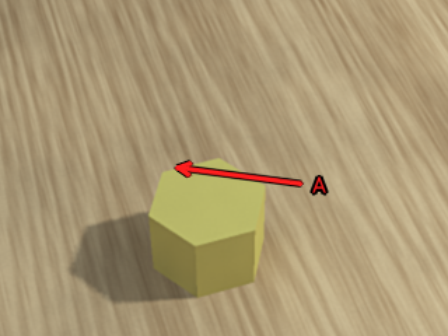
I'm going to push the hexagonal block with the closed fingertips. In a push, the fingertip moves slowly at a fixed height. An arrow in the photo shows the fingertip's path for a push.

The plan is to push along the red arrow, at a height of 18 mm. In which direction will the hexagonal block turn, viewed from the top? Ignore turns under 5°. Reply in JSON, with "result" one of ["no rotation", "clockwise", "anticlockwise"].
{"result": "anticlockwise"}
